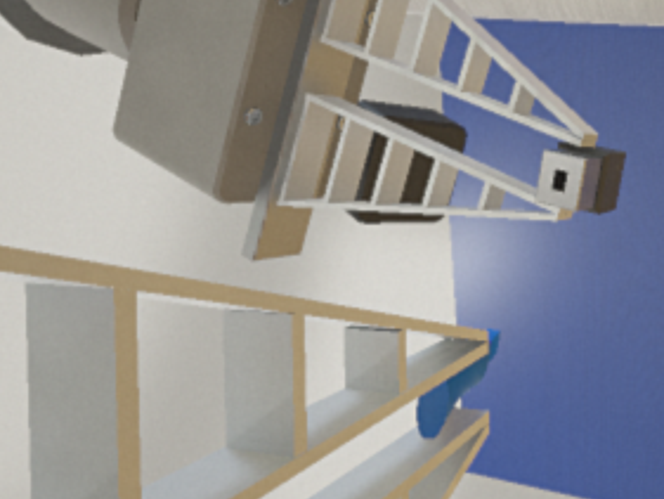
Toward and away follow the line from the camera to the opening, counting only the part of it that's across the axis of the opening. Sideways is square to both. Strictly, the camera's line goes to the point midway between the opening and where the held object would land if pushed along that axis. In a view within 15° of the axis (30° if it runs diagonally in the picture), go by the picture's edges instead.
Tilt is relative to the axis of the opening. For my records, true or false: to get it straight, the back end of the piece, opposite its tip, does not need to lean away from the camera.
False
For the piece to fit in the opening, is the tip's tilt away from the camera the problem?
Yes
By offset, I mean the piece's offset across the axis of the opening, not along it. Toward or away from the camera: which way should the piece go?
Toward the camera
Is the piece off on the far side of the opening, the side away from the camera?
Yes
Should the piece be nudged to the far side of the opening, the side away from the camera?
No
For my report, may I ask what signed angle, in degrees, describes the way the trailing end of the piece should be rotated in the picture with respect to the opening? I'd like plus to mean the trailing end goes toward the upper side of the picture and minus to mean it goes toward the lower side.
+4.7°
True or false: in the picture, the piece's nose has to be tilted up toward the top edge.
False
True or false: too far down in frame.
True
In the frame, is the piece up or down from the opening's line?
It's down from the line in the frame.
